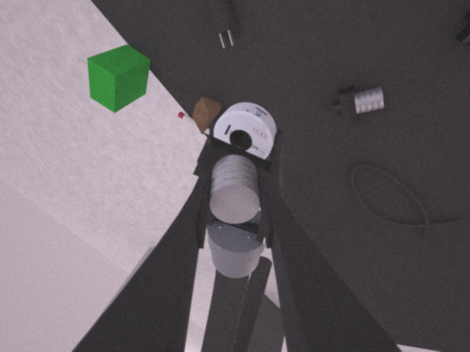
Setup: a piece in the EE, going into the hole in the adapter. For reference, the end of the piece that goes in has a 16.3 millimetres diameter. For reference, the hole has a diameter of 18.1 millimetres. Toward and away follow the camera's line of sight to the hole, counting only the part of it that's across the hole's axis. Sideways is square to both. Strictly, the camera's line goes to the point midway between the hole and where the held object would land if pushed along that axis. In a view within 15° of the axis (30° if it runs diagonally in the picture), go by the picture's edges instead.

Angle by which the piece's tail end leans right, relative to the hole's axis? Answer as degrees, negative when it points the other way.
+13
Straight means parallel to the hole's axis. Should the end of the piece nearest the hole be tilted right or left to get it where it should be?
right
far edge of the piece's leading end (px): (229, 164)
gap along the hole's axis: 19 mm
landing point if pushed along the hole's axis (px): (242, 141)
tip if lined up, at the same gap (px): (231, 154)
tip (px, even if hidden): (234, 155)
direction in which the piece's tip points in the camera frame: [0.01, -0.52, 0.86]
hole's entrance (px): (240, 140)
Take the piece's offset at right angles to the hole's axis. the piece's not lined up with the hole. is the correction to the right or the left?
to the left
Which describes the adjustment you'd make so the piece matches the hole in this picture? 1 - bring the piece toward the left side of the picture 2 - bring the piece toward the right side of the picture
1
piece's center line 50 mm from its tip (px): (234, 200)
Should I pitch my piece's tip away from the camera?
No.
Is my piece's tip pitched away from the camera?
Yes.
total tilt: 21°
